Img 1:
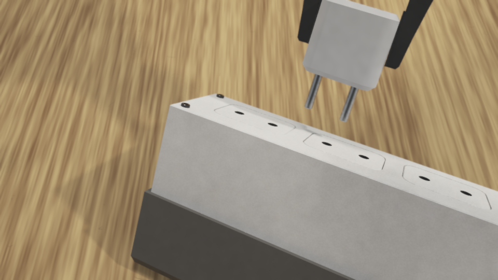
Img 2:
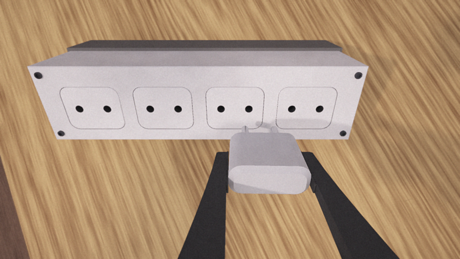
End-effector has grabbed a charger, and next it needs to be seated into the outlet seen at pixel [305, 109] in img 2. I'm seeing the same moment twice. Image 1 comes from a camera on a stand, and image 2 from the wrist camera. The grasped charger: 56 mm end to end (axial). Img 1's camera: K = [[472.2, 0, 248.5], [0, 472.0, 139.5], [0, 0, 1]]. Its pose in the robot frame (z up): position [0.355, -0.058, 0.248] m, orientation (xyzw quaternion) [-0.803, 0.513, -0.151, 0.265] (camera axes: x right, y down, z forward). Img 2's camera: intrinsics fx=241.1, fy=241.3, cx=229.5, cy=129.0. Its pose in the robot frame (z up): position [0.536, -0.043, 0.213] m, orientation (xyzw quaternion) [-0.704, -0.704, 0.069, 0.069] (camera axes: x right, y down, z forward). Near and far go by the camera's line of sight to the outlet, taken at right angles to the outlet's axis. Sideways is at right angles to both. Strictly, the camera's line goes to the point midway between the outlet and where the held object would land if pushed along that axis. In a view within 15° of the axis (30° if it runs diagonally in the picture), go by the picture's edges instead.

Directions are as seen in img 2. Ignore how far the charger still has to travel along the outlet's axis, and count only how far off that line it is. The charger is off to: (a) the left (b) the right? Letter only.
a

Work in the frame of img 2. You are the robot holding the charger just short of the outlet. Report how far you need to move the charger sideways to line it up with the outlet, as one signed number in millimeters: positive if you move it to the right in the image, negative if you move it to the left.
+33 mm

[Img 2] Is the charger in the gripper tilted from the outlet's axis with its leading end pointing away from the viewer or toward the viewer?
Away

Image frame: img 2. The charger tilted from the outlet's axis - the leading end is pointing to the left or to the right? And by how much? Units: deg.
Right, 0.1°

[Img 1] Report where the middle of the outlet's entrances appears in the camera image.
[255, 118]

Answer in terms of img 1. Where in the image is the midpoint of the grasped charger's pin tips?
[325, 114]

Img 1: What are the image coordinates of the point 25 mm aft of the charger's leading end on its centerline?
[341, 67]

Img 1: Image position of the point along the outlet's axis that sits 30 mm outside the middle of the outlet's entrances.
[271, 62]

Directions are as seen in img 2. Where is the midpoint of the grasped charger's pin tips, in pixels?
[259, 128]

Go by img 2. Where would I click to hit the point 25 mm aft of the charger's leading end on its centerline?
[263, 148]

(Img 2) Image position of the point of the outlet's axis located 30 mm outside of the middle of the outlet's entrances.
[320, 130]

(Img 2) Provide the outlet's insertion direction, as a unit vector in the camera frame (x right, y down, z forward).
[0.00, -0.49, 0.87]

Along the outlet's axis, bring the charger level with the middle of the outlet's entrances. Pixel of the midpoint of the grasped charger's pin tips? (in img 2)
[257, 120]

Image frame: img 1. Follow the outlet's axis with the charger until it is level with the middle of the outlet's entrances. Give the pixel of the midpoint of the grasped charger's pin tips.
[318, 136]
